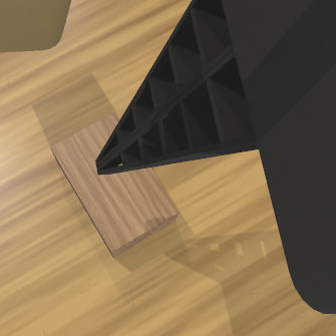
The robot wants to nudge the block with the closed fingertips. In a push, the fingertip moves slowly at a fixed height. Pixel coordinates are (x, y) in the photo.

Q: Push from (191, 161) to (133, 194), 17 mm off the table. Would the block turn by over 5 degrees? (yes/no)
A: yes
